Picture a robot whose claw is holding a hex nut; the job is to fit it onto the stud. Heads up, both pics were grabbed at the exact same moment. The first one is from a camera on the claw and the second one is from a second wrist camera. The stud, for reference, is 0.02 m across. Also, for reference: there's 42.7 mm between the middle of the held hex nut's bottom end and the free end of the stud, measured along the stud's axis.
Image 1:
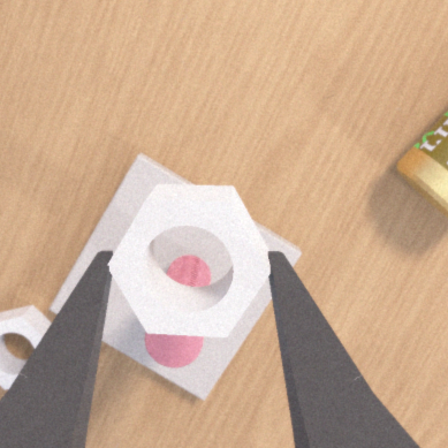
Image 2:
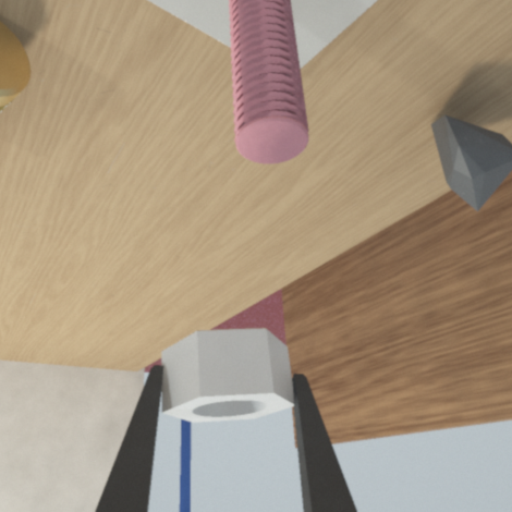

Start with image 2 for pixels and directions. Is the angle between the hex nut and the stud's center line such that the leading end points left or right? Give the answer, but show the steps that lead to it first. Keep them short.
Leading end at [225, 348]
10 mm back along its center line: [228, 382]
If it were straight, that would be at [226, 383]
The difference has a component of 1.7 px right
At about 3.54 px/mm, that's 1.7 / 3.54 = 0.5 mm
Its rear end leans asin(0.5 / 10) = 3° that way, so its leading end points left
Final answer: left
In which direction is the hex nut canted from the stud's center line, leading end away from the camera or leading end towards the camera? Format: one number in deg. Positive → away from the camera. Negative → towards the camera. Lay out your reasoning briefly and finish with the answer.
If it were straight, the hex nut would be seen about 76° from end-on
It's seen about 72° from end-on
Its rear end leans 76 - 72 = 4° towards the camera, so its leading end points away from the camera
Final answer: 4
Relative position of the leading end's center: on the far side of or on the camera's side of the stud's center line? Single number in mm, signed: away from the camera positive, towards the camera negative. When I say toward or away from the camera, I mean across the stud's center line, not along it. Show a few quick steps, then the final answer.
Image 2: leading end at [225, 348], stud at [272, 143]
Image 1: leading end at [194, 247], stud at [173, 341]
Let g be the gap along the axis, d the offset away from image 2's camera, and s the offset to the right in image 2
s ≈ -15.9 mm
In image 2 it looks 57.5 mm out along the axis: 0.79 g + 0.61 d + 0.05 s = 57.5
In image 1 it looks -23.6 mm out along the axis: 0.38 g - 0.86 d + 0.35 s = -23.6
Solving: g = 42.9 mm, d = 39.9 mm
Final answer: 39.9
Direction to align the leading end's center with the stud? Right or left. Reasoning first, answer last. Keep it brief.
Leading end at [225, 348], stud at [272, 143]
Gap along the axis ≈ 42.7 mm
Pushed straight on, it lands at [222, 220]
Its miss has a component of 53.0 px left
Scale that way ≈ 3.34 px/mm
Offset = 53.0 / 3.34 = 15.9 mm
Final answer: right
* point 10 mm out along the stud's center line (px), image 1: [170, 353]
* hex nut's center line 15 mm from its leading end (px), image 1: [188, 267]
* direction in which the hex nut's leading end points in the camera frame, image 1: [0.12, -0.26, 0.96]
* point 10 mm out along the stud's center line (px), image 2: [275, 175]
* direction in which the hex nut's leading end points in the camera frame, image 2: [-0.07, -0.84, 0.54]
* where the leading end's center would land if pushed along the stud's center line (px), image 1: [202, 215]
